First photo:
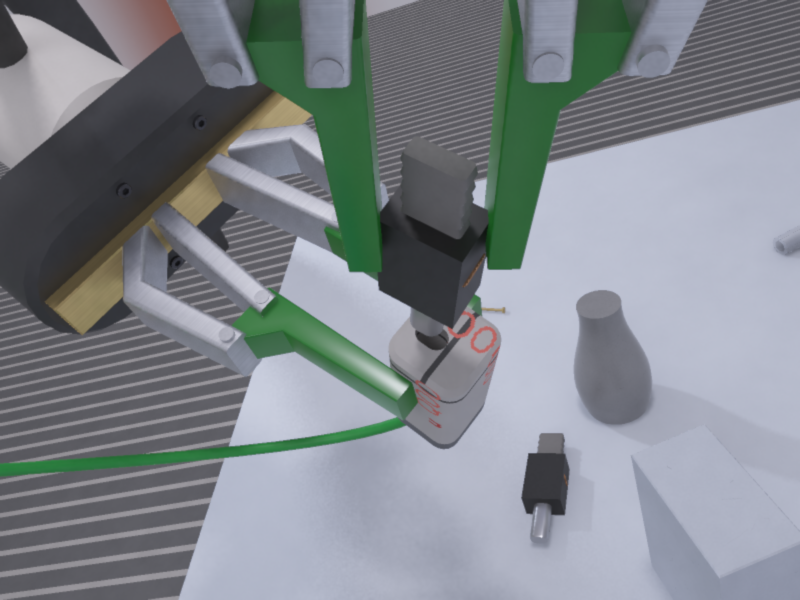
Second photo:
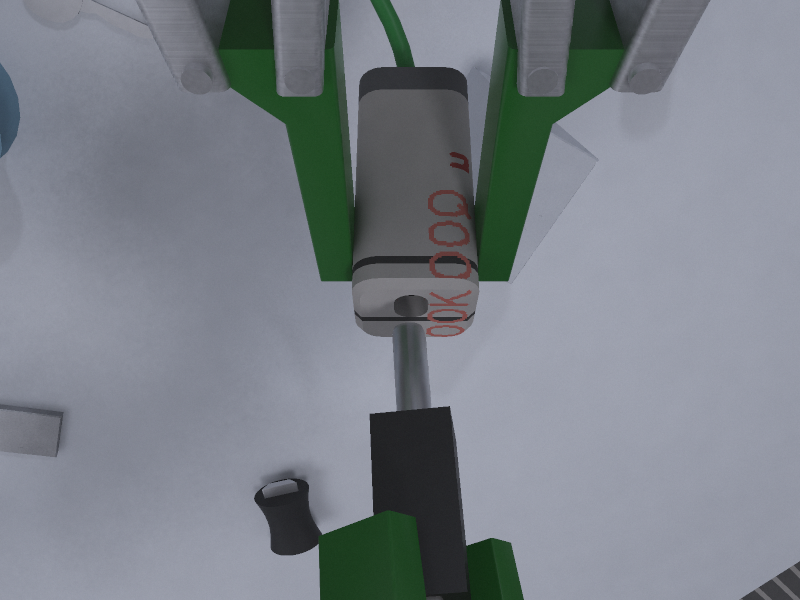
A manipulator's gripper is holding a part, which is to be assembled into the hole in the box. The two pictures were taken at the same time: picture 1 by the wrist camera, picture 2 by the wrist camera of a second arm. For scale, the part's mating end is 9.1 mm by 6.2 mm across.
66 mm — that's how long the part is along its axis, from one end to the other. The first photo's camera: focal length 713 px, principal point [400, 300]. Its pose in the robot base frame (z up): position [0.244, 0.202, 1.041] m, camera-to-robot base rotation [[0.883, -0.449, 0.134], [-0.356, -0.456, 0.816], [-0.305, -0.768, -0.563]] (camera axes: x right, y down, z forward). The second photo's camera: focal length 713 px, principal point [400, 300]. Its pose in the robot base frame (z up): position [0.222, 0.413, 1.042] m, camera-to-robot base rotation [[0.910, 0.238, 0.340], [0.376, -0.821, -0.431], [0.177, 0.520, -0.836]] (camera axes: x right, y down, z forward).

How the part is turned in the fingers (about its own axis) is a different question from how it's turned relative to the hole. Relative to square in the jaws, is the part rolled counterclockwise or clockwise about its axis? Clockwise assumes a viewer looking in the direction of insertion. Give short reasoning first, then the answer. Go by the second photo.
Across its tip, its midline runs from [394, 333] to [423, 330]
Square in the fingers, that would run from [397, 336] to [420, 327]
So it's rolled about 31° clockwise
=> clockwise

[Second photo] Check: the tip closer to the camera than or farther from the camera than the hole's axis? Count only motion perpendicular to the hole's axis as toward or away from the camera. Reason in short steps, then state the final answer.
The second photo: tip at [408, 331], hole at [411, 306]
The first photo: tip at [426, 324], hole at [431, 335]
Let g be the gap along the axis, d the offset away from the second photo's camera, and s the offset to the right in the second photo
s ≈ -0.5 mm
In the second photo it looks 4.9 mm out along the axis: 0.89 g + 0.45 d = 4.9
In the first photo it looks -1.5 mm across the axis (right is positive): 0.83 d + 0.56 s = -1.5
Solving: g = 6.2 mm, d = -1.5 mm
=> closer

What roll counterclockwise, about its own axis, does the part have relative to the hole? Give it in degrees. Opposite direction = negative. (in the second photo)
+7

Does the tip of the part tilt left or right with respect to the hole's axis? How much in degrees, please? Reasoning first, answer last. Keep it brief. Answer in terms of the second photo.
Tip at [408, 331]
30 mm back along its center line: [419, 486]
If it were straight, that would be at [409, 487]
The difference has a component of 9.8 px right
At about 5.73 px/mm, that's 9.8 / 5.73 = 1.7 mm
Its back end leans asin(1.7 / 30) = 3° that way, so its tip points left
=> left, 3°

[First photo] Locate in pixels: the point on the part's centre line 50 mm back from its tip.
[435, 211]

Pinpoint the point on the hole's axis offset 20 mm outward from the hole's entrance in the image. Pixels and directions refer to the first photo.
[433, 303]

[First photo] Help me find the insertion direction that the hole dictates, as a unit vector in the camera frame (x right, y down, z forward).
[0.02, 0.43, 0.90]

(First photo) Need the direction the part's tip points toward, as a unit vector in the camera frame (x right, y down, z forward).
[0.00, 0.48, 0.88]

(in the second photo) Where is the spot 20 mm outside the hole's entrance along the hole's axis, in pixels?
[411, 401]

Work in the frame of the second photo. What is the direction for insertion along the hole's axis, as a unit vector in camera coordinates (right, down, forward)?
[0.00, -0.89, 0.46]

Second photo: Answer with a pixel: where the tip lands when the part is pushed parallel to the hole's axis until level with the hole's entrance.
[408, 303]

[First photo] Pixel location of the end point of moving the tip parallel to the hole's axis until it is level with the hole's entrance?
[426, 333]

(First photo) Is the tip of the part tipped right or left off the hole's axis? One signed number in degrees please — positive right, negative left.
-1

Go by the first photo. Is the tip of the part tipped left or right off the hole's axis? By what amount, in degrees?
left, 1°
